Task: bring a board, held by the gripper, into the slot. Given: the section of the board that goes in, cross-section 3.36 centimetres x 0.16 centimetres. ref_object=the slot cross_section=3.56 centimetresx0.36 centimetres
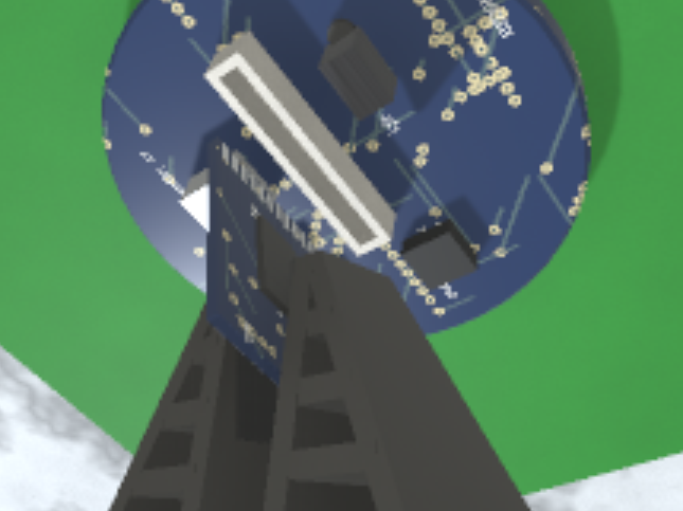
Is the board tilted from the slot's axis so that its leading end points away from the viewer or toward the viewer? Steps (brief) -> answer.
Leading end at (286, 220)
10 mm back along its center line: (290, 263)
If it were straight, that would be at (272, 264)
The difference has a component of 4.2 px toward the viewer
At about 5.52 px/mm, that's 4.2 / 5.52 = 0.8 mm
Its rear end leans asin(0.8 / 10) = 5° that way, so its leading end points away from the viewer
Answer: away
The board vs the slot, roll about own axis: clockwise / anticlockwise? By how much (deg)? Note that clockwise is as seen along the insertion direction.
clockwise, 3°
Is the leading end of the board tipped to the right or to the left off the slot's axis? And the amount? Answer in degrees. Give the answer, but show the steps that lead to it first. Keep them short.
Leading end at (286, 220)
10 mm back along its center line: (290, 263)
If it were straight, that would be at (272, 264)
The difference has a component of 17.1 px to the right
At about 7.35 px/mm, that's 17.1 / 7.35 = 2.3 mm
Its rear end leans asin(2.3 / 10) = 13° that way, so its leading end points to the left
Answer: left, 13°
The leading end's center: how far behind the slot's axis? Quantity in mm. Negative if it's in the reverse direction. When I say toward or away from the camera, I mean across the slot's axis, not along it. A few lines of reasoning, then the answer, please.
Leading end at (286, 220), slot at (302, 162)
Gap along the axis ≈ 12.4 mm
Pushed straight in, it lands at (301, 172)
Its miss has a component of 10.5 px away from the viewer
Scale that way ≈ 5.38 px/mm
Offset = 10.5 / 5.38 = 2.0 mm
Answer: 2.0
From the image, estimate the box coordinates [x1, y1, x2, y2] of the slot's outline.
[218, 66, 378, 246]
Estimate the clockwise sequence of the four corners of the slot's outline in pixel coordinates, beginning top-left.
(218, 78), (236, 66), (378, 237), (360, 246)
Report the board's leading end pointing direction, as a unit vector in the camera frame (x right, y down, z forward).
[-0.07, -0.67, 0.74]
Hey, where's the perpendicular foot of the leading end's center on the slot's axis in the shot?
(287, 209)
